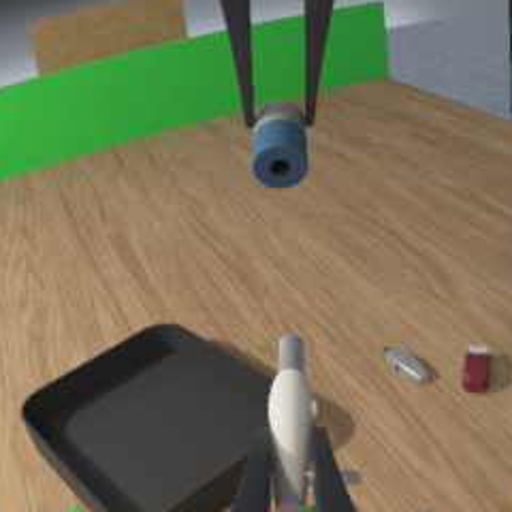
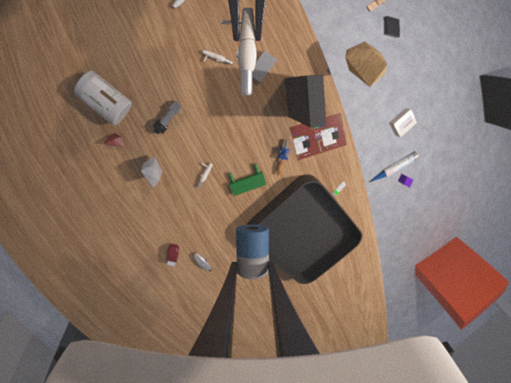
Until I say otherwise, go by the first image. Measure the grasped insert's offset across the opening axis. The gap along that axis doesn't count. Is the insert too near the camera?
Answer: Yes

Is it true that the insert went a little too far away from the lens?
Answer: No

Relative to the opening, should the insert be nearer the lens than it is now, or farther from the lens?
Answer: Farther

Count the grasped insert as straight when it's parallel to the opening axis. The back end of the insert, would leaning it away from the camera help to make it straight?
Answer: Yes

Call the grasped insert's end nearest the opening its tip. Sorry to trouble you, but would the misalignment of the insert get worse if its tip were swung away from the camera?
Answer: Yes

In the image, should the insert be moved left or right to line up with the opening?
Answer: Left
